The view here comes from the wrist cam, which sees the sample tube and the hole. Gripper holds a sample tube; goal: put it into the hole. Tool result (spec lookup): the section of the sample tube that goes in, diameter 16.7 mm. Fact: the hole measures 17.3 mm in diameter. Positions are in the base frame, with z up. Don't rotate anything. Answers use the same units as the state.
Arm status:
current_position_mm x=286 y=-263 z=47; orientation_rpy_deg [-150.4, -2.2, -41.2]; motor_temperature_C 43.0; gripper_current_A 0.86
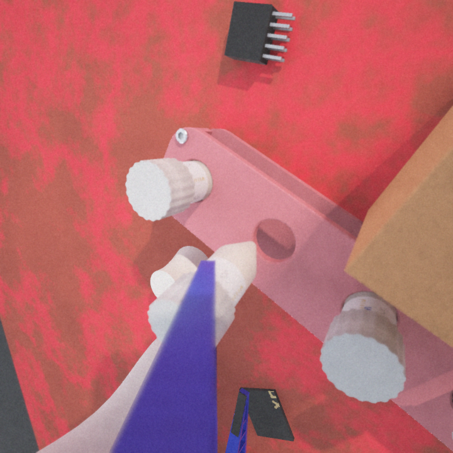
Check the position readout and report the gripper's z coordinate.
47

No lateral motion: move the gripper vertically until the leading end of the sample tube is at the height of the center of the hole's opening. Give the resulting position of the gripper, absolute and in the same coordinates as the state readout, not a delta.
x=286 y=-263 z=47
